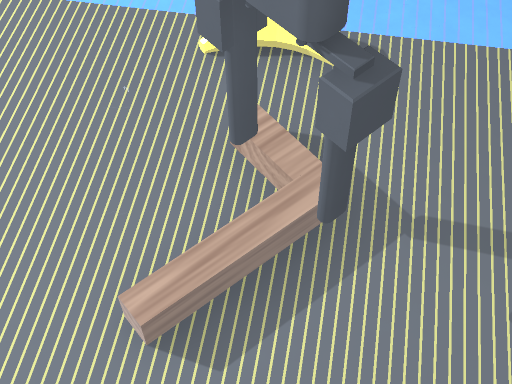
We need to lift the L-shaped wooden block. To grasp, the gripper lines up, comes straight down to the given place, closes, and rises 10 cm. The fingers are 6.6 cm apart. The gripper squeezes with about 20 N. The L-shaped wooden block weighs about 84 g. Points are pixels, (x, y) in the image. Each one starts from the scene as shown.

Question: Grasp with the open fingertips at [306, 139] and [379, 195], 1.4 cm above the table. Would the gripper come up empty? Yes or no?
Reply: Yes

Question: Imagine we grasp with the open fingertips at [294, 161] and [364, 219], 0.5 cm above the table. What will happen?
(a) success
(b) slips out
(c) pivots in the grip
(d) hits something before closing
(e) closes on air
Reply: d

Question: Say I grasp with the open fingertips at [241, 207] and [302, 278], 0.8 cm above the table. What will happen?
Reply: It's held firmly, and lifts cleanly.

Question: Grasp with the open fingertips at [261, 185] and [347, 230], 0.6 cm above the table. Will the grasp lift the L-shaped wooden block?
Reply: Yes.

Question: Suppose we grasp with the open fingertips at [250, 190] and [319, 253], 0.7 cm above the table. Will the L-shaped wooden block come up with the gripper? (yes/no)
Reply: yes

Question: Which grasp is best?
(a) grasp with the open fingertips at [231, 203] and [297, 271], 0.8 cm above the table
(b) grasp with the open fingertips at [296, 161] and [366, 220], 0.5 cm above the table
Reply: (a)

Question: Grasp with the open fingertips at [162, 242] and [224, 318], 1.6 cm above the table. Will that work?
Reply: No.

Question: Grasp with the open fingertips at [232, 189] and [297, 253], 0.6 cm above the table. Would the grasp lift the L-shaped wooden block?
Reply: Yes

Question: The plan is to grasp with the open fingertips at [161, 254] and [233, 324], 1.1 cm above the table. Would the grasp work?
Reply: Yes.
